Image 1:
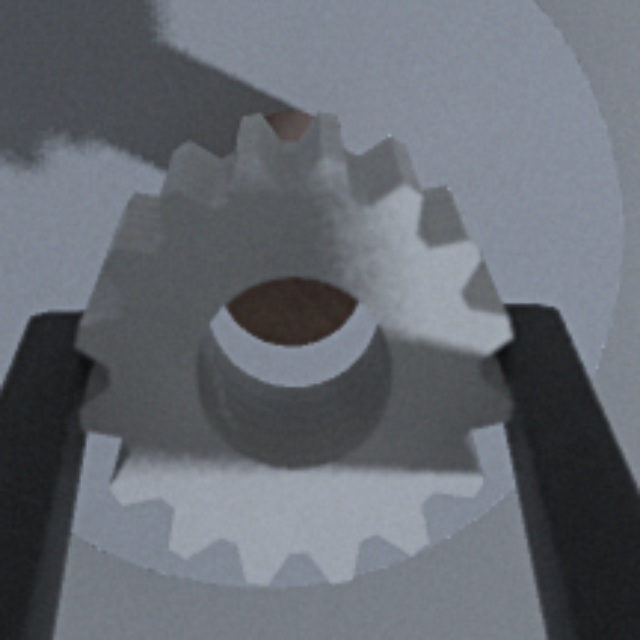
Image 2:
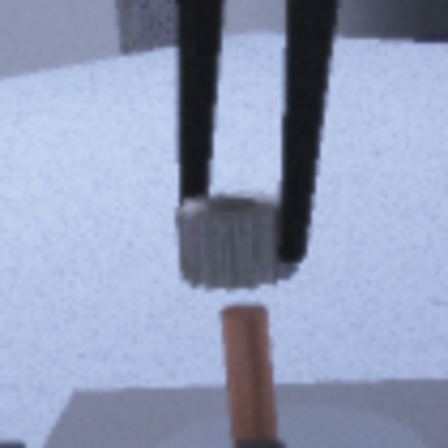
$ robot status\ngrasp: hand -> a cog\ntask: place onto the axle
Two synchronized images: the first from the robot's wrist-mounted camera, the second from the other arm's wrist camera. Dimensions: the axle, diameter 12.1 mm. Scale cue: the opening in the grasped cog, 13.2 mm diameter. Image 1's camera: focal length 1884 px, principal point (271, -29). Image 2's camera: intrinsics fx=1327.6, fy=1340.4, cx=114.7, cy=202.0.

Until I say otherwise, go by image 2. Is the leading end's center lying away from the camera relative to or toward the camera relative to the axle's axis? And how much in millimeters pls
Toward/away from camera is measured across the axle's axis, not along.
toward, 0.1 mm
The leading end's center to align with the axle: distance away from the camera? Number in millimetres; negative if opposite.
0.1
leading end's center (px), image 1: (293, 302)
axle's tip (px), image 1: (291, 274)
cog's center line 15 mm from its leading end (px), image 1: (294, 361)
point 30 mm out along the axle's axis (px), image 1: (292, 390)
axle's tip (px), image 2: (243, 310)
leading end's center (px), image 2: (238, 273)
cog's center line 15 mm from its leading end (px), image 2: (233, 215)
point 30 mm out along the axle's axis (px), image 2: (233, 194)
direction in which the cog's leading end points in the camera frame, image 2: [0.10, 0.97, 0.23]
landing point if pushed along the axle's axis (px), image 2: (242, 310)
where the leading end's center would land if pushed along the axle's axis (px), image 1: (293, 269)
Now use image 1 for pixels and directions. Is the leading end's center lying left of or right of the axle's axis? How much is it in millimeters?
right, 0.2 mm
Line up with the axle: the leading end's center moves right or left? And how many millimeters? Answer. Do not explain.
left, 0.2 mm
